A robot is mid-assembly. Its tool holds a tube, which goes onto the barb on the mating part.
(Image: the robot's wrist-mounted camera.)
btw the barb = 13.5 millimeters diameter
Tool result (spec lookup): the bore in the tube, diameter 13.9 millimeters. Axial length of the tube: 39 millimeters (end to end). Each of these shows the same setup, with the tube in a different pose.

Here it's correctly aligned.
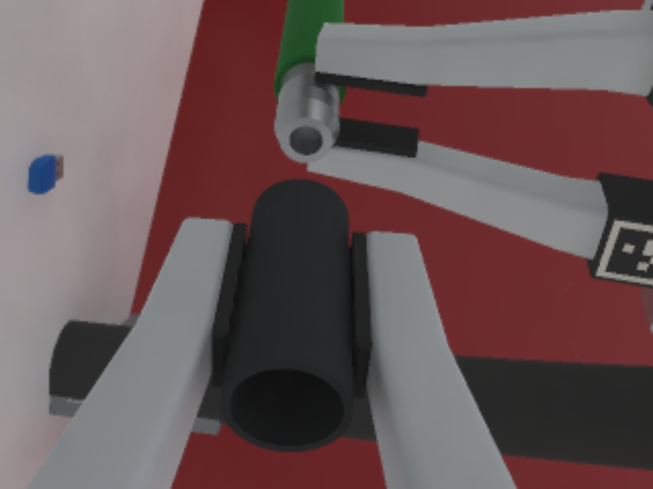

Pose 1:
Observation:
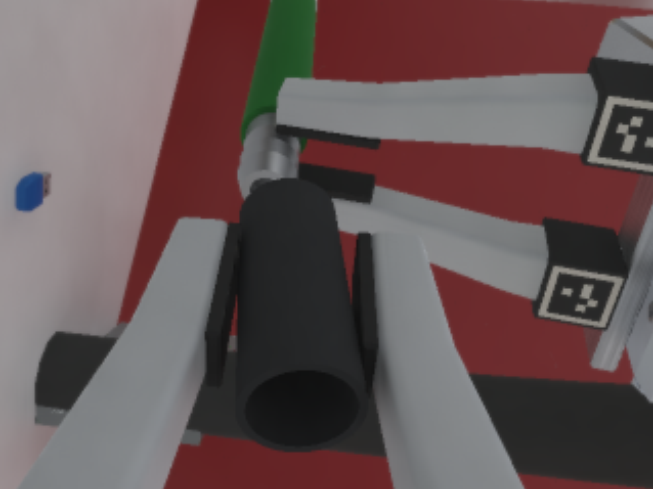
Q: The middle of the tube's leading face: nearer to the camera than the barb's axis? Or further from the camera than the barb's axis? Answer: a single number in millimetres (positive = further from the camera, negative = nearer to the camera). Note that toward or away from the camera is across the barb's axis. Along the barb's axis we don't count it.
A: -16
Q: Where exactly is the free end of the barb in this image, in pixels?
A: [265, 190]
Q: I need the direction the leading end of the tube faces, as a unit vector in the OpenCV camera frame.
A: [-0.05, -0.51, 0.86]

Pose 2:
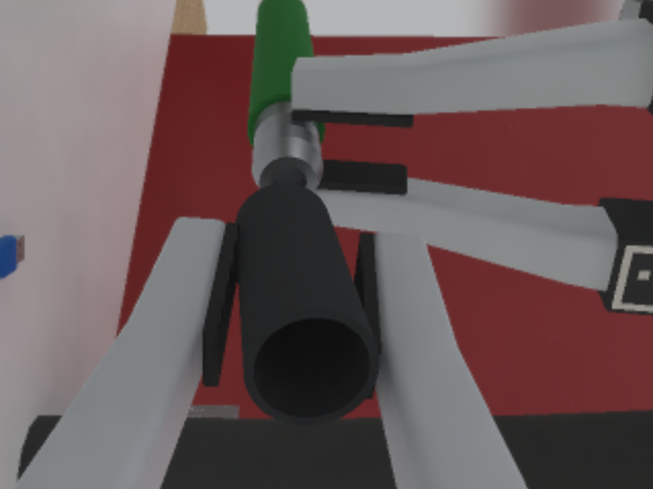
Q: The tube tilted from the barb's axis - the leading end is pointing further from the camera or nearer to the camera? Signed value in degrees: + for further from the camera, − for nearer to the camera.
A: 6
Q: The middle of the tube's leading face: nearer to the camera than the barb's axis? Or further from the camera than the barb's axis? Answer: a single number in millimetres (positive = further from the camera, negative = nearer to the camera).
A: 3
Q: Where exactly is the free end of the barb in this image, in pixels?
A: [288, 182]
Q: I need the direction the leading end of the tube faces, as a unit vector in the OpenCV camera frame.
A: [-0.10, -0.31, 0.94]

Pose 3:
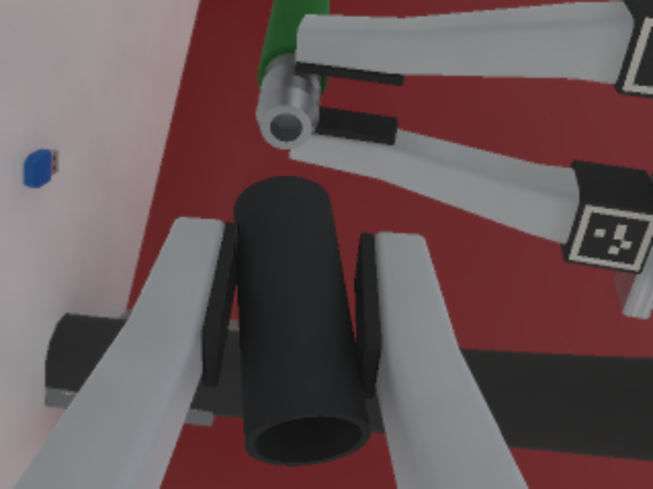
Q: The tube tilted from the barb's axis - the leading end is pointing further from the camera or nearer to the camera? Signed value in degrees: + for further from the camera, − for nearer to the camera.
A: -14
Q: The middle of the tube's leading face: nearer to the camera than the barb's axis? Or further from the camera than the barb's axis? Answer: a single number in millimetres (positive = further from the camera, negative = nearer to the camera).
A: -3
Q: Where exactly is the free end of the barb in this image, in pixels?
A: [286, 127]
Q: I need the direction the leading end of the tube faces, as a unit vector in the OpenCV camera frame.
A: [-0.10, -0.70, 0.71]

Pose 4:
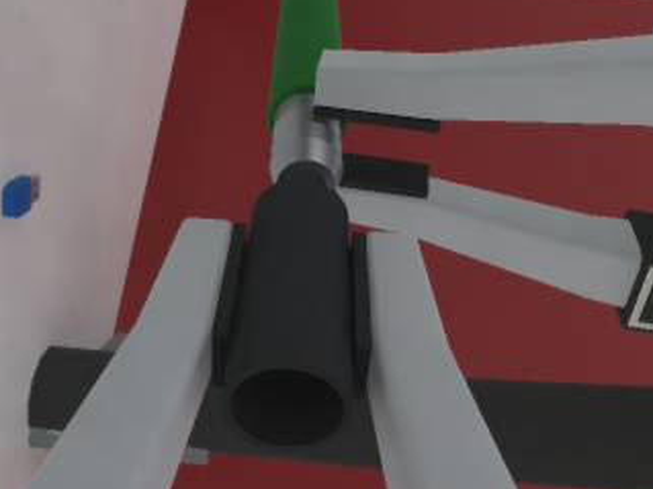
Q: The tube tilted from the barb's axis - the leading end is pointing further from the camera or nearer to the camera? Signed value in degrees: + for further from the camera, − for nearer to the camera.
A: 0
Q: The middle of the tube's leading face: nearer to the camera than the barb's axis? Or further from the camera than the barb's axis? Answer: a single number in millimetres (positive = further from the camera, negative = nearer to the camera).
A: 2
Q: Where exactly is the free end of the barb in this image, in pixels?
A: [306, 185]
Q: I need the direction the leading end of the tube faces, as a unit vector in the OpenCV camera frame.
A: [0.05, -0.50, 0.86]

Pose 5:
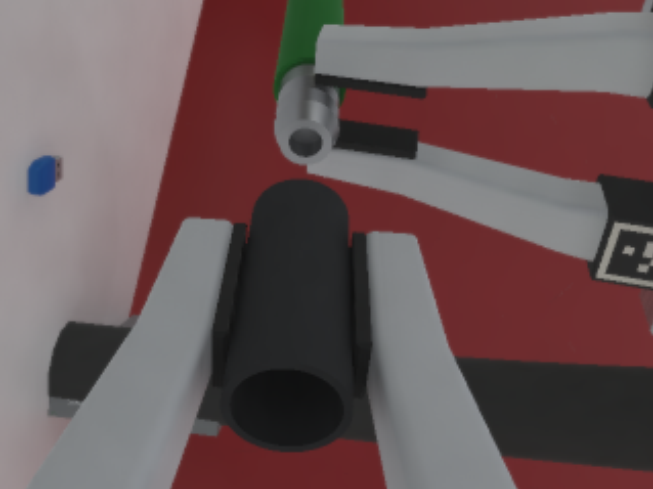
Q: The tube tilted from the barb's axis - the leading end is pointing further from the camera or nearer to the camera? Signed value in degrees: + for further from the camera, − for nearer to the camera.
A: 0
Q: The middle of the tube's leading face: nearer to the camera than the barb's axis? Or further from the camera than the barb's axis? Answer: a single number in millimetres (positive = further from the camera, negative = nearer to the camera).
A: 0
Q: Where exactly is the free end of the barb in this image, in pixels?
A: [305, 142]
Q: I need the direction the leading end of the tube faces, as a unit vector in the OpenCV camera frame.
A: [0.05, -0.50, 0.86]

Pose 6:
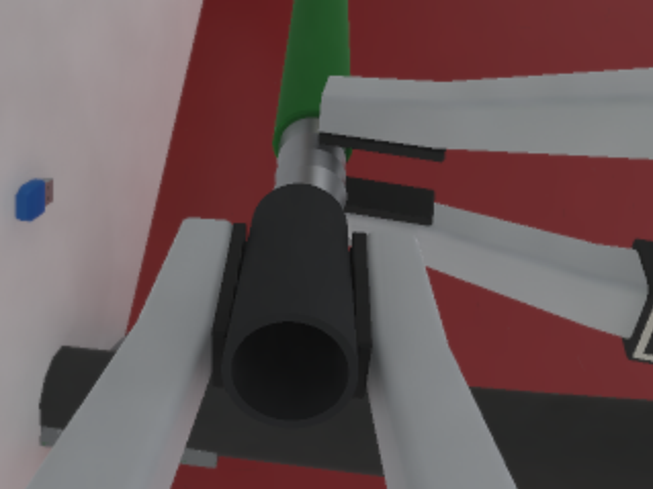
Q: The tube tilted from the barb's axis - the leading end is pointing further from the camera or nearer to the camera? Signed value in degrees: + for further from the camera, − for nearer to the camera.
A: 12
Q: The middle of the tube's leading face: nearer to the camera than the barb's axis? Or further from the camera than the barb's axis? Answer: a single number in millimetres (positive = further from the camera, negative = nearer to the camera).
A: -1
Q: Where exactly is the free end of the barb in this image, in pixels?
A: [308, 214]
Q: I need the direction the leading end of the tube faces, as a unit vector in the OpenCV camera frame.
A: [0.04, -0.32, 0.95]

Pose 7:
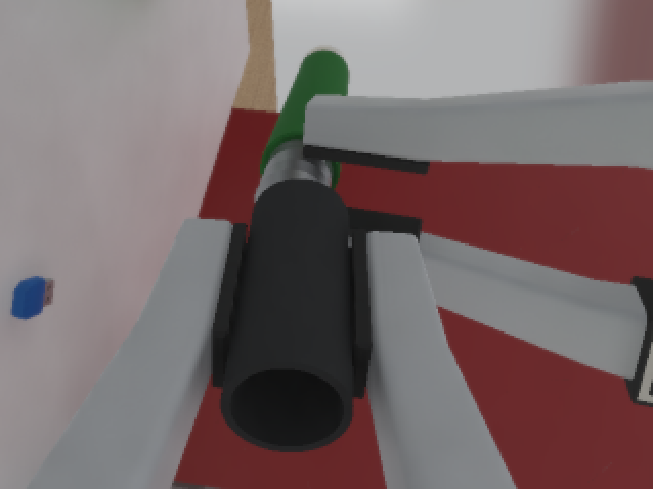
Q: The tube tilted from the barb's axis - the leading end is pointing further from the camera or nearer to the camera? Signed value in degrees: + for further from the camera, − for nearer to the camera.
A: -12
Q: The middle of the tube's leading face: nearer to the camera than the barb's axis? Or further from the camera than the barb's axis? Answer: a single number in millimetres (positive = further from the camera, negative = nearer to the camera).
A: -2
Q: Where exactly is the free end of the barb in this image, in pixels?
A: [288, 215]
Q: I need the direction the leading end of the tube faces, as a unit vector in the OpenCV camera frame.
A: [0.05, -0.50, 0.86]
